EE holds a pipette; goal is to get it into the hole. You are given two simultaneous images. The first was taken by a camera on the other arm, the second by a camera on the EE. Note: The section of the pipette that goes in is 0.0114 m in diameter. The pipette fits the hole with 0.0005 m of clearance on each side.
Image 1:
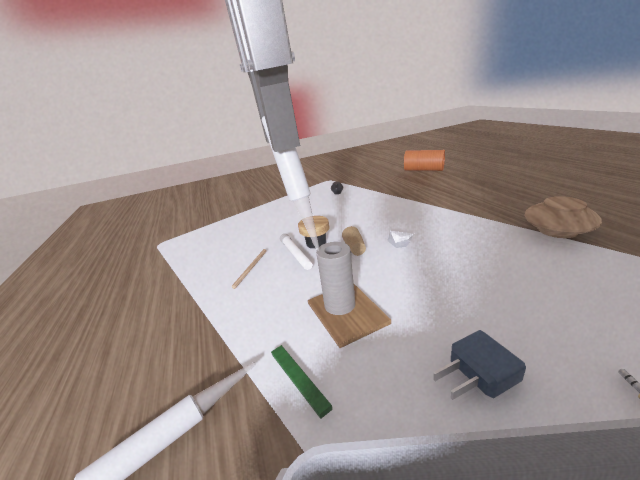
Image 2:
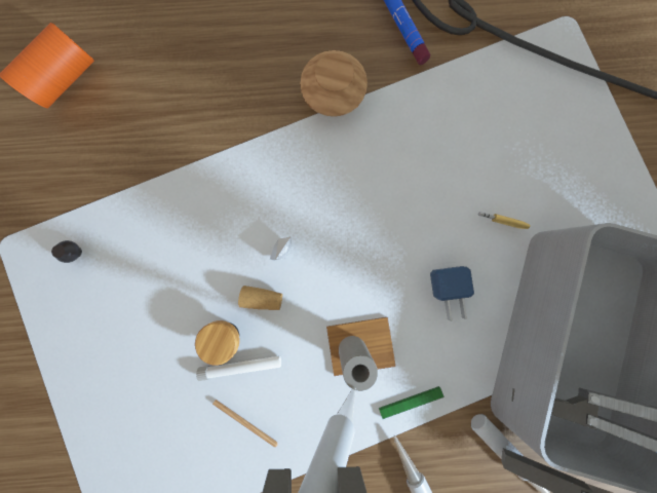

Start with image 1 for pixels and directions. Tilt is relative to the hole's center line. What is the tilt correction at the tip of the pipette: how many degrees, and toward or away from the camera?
16° away from the camera
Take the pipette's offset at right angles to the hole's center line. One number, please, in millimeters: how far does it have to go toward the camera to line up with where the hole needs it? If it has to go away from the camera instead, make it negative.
+1.9 mm
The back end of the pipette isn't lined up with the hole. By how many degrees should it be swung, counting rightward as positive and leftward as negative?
+10°
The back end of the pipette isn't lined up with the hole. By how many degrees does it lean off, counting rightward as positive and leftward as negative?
-10°
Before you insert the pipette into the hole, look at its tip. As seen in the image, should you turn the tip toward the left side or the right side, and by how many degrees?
The left side, 10 degrees
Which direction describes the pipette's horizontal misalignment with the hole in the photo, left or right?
Left
